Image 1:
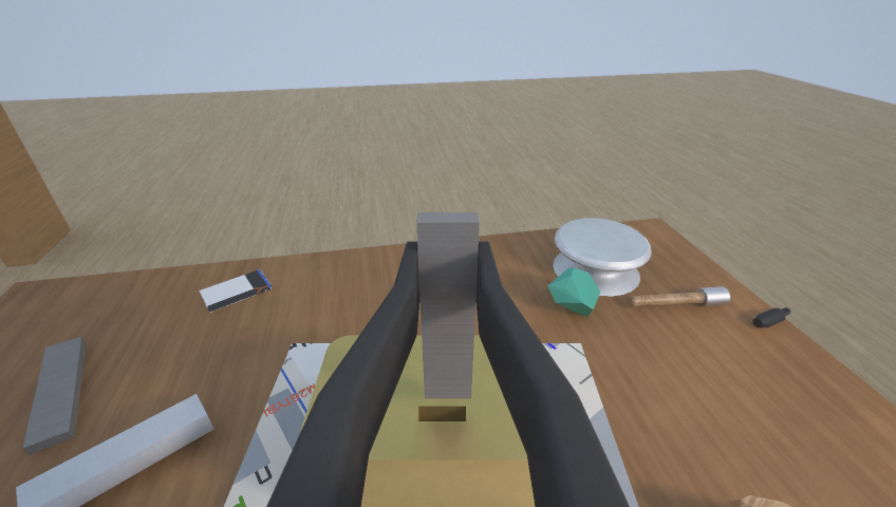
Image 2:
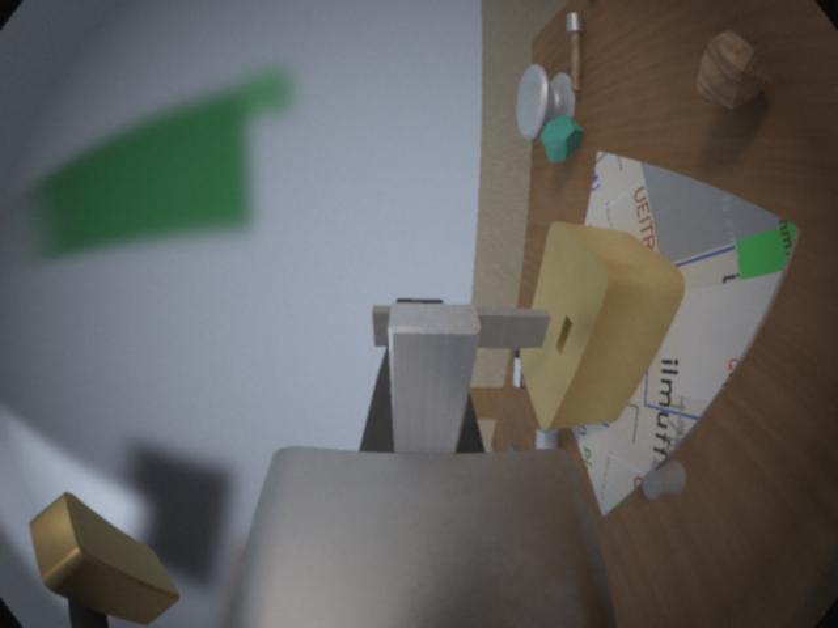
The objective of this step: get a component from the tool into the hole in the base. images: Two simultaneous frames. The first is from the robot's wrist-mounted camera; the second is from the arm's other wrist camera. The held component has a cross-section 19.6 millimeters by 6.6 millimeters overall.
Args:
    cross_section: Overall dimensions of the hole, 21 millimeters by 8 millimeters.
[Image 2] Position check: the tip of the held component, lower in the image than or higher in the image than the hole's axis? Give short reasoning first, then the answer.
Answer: Leading end at (544, 329), hole at (563, 335)
Gap along the axis ≈ 11.3 mm
Pushed straight in, it lands at (563, 329)
Its miss has a component of 6.5 px up in the image
Scale that way ≈ 1.93 px/mm
Offset = 6.5 / 1.93 = 3.4 mm
So: higher
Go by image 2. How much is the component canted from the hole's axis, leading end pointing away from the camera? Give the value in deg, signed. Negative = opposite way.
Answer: 0
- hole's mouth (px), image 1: (441, 413)
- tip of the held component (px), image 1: (448, 392)
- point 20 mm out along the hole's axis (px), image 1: (441, 382)
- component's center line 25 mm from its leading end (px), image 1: (448, 350)
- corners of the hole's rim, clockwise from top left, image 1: (418, 405), (465, 405), (466, 421), (417, 421)
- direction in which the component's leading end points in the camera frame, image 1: [0.00, 0.84, 0.55]
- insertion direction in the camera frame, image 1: [0.00, 0.84, 0.55]
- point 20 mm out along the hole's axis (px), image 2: (528, 335)
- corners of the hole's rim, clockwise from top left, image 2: (566, 314), (572, 323), (560, 356), (555, 346)
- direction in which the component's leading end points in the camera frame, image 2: [1.00, 0.02, 0.01]
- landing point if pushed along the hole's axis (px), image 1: (448, 409)
